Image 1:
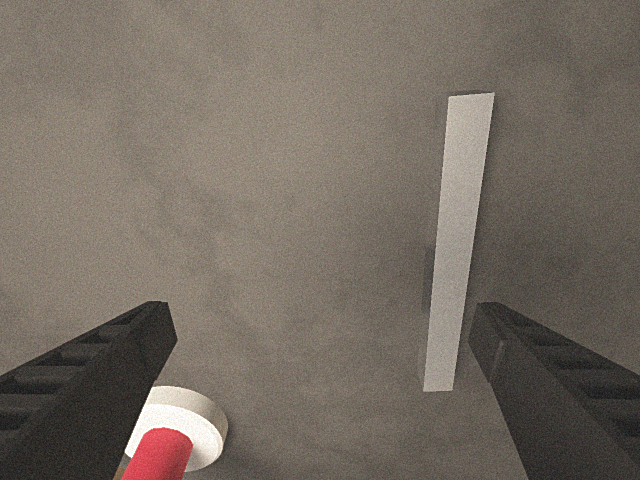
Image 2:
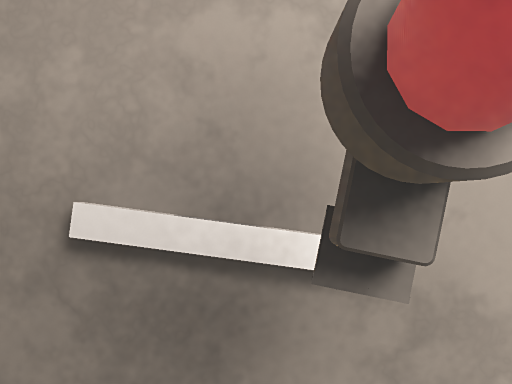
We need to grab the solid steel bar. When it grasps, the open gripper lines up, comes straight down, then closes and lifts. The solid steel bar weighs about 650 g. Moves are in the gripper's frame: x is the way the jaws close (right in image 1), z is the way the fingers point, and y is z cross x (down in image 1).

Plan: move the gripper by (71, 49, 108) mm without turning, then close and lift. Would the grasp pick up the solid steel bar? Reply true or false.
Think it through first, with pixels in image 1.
Open fingertips: (370, 265) and (506, 265)
Their height above the table: 7 mm
Way in: clear.
The fingers overlap it by 13 mm from their tips.
Width at the pads: 21 mm
Once gripped, the pads press on it head-on.
Weight: about 650 g
Center of mass: (445, 267), 1 mm horizontally from the middle of where it's gripped
The pads can hold that.
Answer: true

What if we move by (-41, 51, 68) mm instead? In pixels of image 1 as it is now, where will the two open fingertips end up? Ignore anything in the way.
(168, 309) and (326, 310)

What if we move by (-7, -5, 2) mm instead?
(148, 302) and (446, 303)

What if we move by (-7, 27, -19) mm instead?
(142, 442) and (451, 446)

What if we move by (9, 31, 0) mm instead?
(219, 394) and (479, 397)

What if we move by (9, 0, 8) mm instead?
(212, 304) and (491, 304)

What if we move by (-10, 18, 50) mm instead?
(204, 276) and (396, 276)

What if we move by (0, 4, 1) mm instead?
(178, 327) and (466, 328)
